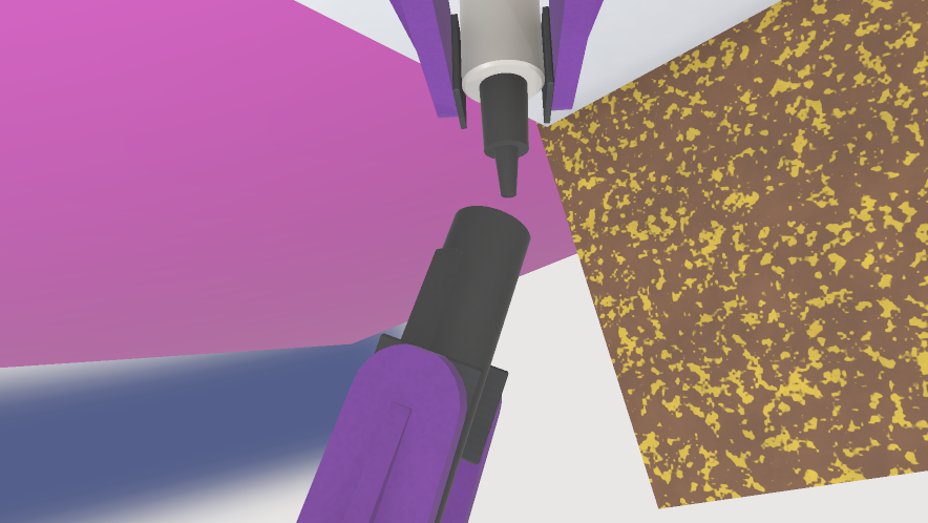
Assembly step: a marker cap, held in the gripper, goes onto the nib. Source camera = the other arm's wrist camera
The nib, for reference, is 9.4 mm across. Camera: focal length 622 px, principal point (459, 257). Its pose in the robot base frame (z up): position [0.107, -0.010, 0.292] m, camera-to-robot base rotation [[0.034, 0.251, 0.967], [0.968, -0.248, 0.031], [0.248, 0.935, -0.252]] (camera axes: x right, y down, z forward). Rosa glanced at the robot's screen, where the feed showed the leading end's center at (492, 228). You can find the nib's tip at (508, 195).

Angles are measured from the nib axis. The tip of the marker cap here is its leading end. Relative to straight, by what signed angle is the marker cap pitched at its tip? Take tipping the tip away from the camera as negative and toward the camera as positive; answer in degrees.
-12°

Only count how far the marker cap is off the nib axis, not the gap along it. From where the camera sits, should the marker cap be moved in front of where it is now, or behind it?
in front

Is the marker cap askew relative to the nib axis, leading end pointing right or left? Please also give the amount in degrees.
Right, 19 degrees

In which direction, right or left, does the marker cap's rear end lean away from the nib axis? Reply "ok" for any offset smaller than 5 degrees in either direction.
Left

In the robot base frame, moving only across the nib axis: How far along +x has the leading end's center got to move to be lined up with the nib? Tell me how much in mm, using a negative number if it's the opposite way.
-1.9

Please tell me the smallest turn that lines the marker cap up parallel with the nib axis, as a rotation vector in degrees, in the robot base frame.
[-19, 11, 2]

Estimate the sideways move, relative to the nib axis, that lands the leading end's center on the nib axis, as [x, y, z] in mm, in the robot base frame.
[-1.9, 3.1, 0.7]

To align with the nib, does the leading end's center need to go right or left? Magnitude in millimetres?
Right, 3.3 mm

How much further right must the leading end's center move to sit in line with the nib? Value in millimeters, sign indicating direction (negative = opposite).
3.3

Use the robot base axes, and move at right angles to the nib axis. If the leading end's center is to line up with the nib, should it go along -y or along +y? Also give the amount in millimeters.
+y, 3.1 mm

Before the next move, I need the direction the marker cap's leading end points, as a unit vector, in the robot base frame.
[0.21, 0.53, -0.82]

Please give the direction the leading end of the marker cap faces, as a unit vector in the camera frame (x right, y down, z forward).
[0.31, -0.85, 0.43]

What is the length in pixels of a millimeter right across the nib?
5.4

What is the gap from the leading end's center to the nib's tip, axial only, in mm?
5.7 mm

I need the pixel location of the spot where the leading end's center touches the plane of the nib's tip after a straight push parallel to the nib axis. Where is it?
(491, 199)

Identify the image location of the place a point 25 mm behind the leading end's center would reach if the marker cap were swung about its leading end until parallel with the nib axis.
(498, 363)

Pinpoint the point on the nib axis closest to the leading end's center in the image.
(510, 224)
